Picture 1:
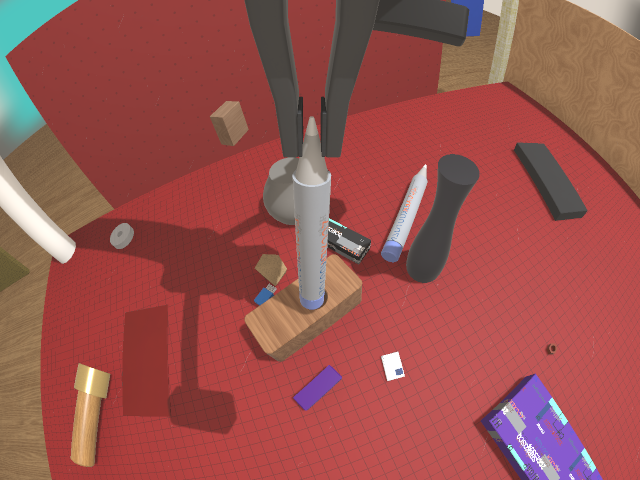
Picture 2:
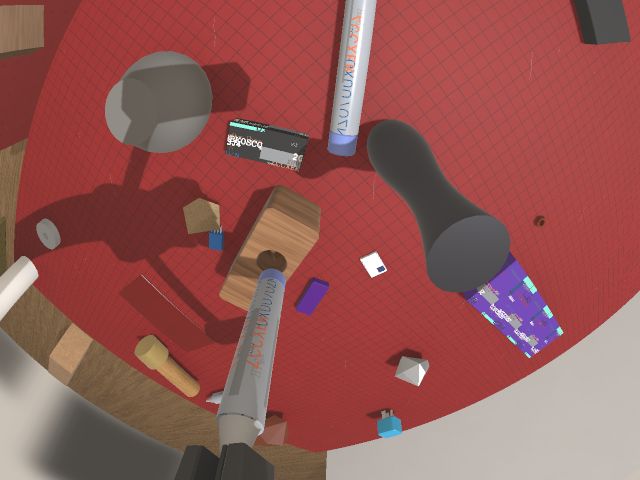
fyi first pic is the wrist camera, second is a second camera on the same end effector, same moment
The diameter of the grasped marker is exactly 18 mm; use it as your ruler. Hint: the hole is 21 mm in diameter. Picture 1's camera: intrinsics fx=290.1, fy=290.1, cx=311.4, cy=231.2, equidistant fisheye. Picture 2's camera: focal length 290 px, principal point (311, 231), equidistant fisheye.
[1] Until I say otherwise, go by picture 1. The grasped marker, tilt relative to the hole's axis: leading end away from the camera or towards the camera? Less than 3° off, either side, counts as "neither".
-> towards

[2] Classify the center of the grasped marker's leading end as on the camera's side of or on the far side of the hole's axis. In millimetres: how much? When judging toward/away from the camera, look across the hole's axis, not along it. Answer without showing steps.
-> camera's side, 6 mm

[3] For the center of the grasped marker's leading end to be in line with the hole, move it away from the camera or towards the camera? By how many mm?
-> away, 6 mm

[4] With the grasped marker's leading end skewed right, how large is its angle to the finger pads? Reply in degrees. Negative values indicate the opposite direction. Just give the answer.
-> 0.0

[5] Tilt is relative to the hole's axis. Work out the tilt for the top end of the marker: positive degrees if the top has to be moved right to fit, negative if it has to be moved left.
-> -9.8°
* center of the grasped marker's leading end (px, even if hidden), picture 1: (311, 299)
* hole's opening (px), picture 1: (314, 296)
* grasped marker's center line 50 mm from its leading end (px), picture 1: (311, 258)
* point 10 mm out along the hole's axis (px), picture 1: (312, 292)
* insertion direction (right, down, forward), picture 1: [0.13, 0.57, 0.81]
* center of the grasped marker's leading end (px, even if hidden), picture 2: (272, 279)
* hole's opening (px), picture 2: (271, 263)
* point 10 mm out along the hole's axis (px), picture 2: (268, 272)
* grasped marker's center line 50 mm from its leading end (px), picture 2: (261, 326)
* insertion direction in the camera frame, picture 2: [0.06, -0.52, 0.85]
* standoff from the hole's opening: 10 mm
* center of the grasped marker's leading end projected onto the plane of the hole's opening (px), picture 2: (275, 270)
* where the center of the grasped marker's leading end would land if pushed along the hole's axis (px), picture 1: (313, 304)
